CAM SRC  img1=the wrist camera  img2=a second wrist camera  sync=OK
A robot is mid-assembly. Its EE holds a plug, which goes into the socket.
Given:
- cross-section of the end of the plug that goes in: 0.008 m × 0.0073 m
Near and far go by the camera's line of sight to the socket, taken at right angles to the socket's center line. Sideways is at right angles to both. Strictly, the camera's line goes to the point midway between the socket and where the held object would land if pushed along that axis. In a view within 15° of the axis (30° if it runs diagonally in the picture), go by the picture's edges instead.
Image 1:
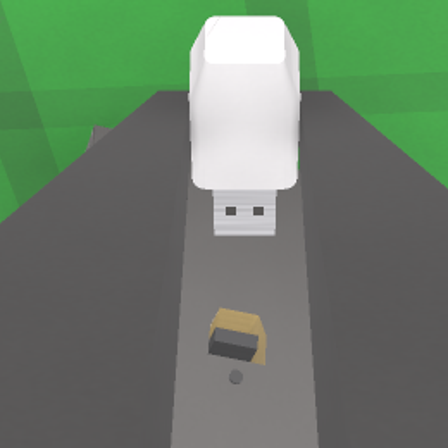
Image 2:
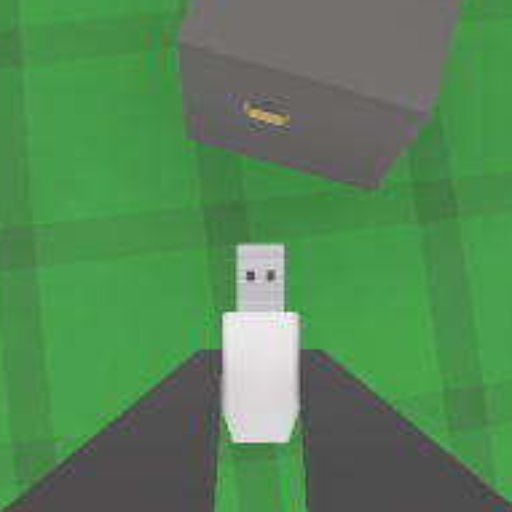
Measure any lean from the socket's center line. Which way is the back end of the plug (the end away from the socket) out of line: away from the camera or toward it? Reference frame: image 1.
Toward it
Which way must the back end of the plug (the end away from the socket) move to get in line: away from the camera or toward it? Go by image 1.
Away from the camera
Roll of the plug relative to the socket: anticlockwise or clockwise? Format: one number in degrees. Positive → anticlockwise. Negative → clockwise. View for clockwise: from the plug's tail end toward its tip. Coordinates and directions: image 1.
3
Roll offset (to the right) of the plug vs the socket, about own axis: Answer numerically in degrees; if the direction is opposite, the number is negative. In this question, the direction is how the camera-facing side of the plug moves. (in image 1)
3
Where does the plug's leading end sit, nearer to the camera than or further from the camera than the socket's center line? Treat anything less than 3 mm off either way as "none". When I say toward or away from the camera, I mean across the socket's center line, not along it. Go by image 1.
none
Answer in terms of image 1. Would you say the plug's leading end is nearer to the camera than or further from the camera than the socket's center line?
further
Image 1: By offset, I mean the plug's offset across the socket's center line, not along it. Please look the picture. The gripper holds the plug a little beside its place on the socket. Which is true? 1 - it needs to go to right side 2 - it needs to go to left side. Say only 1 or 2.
1
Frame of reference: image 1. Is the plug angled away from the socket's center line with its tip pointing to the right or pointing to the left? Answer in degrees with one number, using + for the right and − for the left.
15
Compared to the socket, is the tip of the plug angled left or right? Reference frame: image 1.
Right.
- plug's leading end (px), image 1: (244, 213)
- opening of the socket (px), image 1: (238, 335)
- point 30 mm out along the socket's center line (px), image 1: (301, 215)
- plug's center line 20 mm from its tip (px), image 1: (244, 117)
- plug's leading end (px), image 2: (260, 247)
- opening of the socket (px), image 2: (265, 114)
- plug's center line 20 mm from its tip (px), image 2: (260, 360)
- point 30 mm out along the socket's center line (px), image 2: (217, 275)
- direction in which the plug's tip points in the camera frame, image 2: [0.00, -0.98, 0.20]
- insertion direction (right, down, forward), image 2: [0.28, -0.94, 0.19]
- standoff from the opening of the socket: 22.6 mm
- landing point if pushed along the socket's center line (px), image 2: (294, 130)
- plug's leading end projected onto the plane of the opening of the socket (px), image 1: (201, 302)
